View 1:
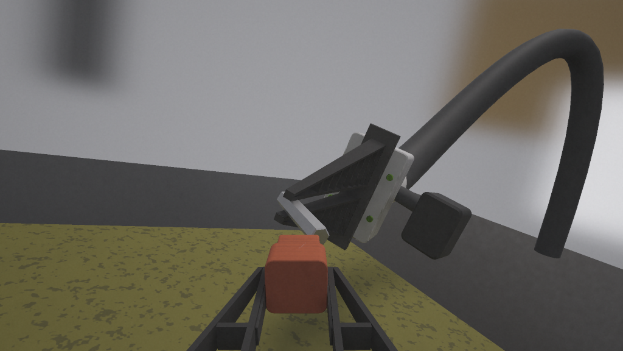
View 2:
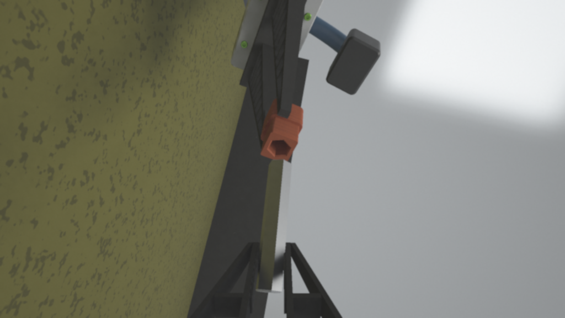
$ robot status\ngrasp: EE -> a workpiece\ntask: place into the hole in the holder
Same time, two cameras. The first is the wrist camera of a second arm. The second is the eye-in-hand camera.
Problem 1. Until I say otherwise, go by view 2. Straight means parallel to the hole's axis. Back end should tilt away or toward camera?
toward

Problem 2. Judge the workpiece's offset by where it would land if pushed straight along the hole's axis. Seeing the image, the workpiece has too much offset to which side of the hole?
The right

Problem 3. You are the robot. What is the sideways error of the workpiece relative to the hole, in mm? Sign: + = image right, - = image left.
+1.3 mm

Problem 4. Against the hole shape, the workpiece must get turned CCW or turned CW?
CW

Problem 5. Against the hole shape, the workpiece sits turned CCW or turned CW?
CCW

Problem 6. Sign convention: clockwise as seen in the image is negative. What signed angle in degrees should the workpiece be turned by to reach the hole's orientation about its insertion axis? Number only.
-4

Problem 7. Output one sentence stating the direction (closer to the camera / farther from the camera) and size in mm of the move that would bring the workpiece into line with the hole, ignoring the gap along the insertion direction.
Move it 7.4 mm farther from the camera.

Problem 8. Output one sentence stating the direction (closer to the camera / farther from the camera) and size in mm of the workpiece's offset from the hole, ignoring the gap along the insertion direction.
The workpiece is 7.4 mm closer to the camera.

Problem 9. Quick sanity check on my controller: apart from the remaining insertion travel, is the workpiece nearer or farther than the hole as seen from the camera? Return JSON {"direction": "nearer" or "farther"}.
{"direction": "nearer"}
